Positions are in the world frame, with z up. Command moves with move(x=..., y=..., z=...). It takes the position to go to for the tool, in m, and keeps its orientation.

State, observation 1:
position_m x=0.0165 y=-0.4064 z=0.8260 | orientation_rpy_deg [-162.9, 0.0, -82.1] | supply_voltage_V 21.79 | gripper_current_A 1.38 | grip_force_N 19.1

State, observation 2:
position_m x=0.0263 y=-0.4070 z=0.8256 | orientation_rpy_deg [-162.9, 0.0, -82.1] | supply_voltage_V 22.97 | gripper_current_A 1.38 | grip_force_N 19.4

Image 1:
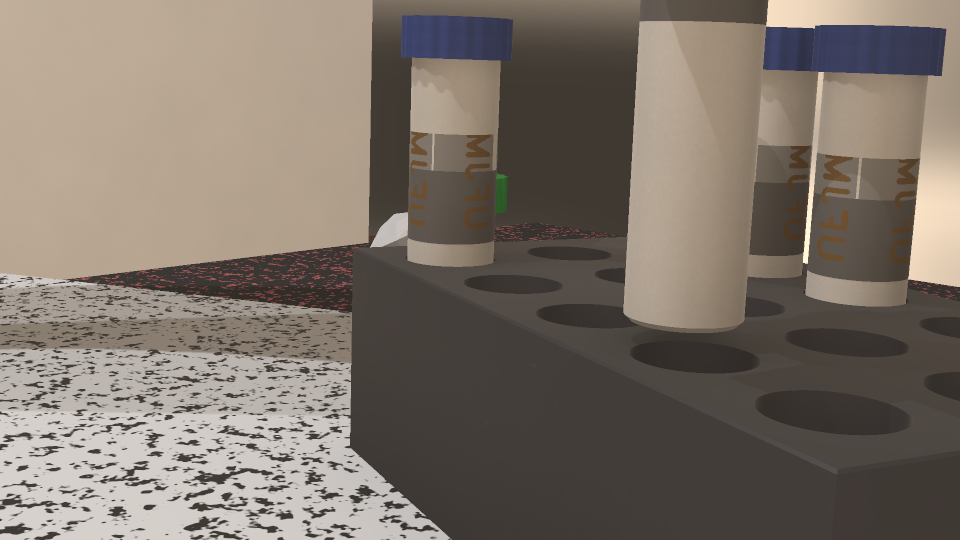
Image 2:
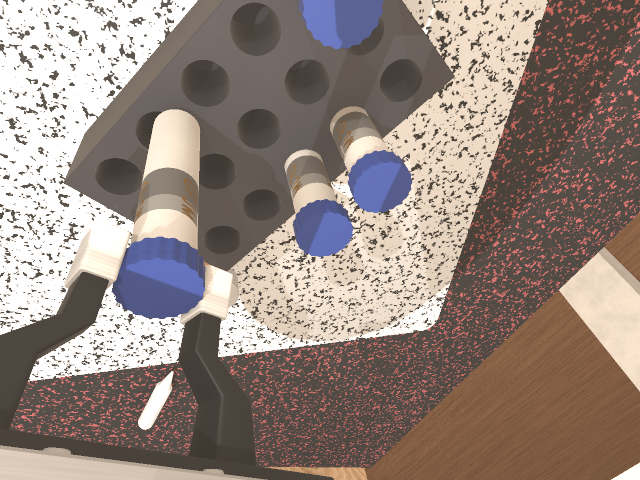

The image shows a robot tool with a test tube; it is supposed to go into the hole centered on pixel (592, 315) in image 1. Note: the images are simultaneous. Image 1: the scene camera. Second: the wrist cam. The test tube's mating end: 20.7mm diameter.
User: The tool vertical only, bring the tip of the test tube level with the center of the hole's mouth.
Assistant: move(x=0.0263, y=-0.4070, z=0.8216)
